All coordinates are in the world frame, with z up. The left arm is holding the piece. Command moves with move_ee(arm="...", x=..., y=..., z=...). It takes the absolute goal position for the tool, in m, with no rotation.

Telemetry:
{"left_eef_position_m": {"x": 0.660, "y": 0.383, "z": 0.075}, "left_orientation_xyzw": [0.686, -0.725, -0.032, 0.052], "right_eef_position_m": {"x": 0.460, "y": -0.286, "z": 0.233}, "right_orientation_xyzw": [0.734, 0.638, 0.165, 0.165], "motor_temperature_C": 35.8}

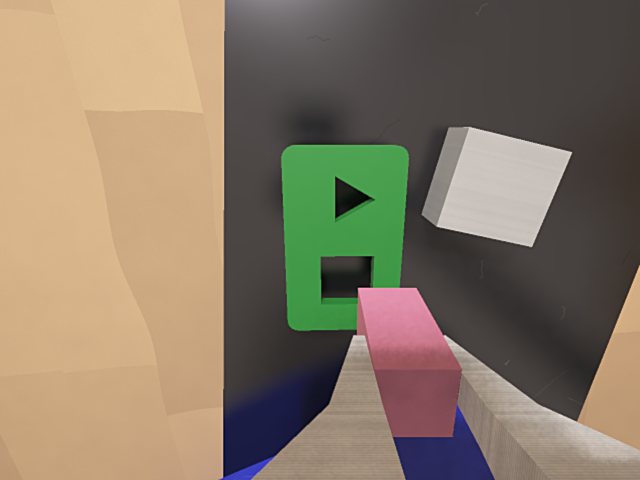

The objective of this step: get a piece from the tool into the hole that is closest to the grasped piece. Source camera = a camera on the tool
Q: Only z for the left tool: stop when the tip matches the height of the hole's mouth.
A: move_ee(arm="left", x=0.660, y=0.383, z=0.045)

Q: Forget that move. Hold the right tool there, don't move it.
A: move_ee(arm="right", x=0.460, y=-0.286, z=0.233)
